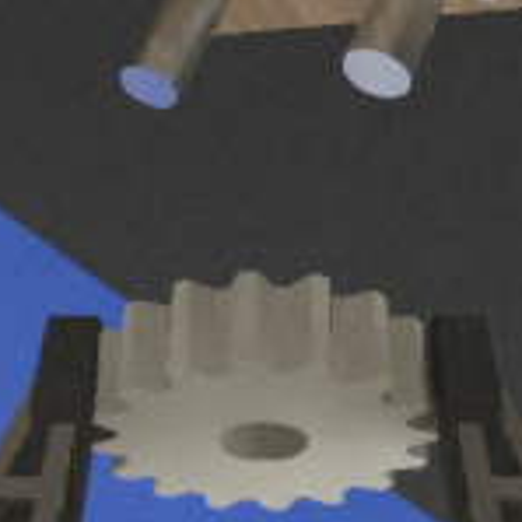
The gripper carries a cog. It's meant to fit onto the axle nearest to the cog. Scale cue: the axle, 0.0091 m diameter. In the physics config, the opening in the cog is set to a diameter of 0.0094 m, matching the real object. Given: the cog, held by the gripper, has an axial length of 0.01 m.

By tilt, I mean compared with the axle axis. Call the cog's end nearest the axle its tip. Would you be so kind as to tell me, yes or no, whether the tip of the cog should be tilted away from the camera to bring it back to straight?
No

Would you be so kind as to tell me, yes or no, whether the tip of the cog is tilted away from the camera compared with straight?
Yes

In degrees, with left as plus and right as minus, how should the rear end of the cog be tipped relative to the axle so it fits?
+21°

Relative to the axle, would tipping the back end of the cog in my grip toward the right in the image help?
No

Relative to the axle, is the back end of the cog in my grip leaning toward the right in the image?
Yes

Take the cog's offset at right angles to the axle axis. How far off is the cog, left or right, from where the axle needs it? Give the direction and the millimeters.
1.1 mm right
